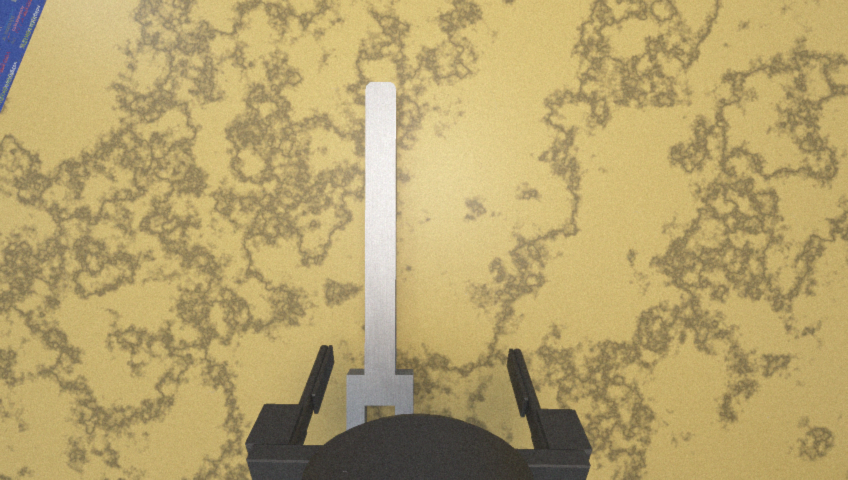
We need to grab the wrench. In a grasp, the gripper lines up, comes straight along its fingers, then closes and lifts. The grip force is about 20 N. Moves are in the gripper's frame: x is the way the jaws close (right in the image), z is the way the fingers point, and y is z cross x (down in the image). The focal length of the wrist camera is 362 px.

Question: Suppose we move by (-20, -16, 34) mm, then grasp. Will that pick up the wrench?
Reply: Yes.
